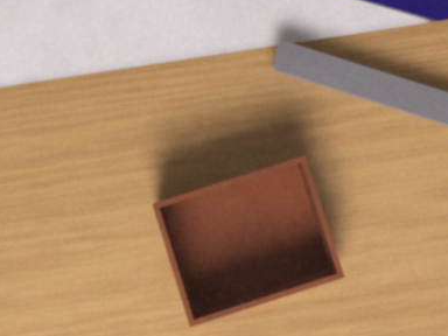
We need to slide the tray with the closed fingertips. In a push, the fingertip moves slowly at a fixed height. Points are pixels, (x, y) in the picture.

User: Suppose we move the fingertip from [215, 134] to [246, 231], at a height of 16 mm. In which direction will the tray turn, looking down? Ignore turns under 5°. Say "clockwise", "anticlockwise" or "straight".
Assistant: straight
